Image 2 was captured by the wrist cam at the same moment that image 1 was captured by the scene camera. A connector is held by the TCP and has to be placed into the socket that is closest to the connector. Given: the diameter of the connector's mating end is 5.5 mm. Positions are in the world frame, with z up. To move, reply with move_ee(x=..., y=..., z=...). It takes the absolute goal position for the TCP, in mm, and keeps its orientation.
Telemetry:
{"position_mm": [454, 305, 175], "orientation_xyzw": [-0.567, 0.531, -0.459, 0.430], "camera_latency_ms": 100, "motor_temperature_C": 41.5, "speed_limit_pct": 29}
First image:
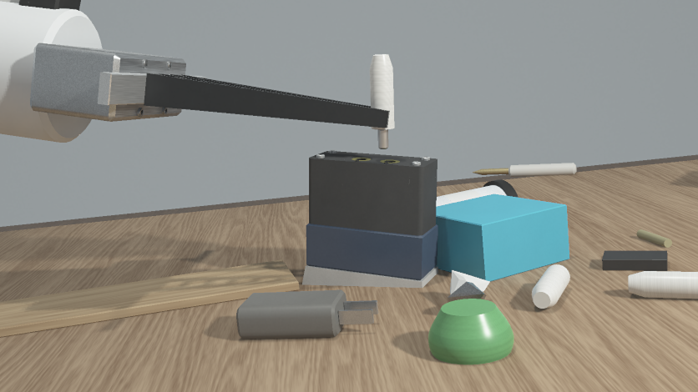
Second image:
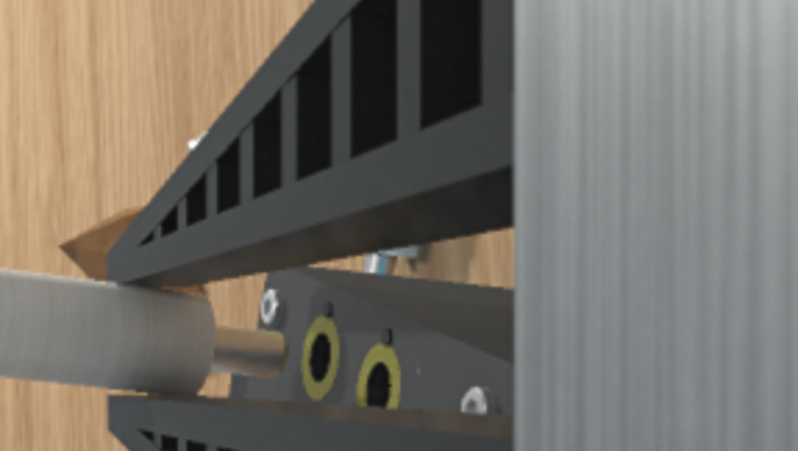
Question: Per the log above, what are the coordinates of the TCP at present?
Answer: [454, 305, 175]
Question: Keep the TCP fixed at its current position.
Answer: move_ee(x=454, y=305, z=175)
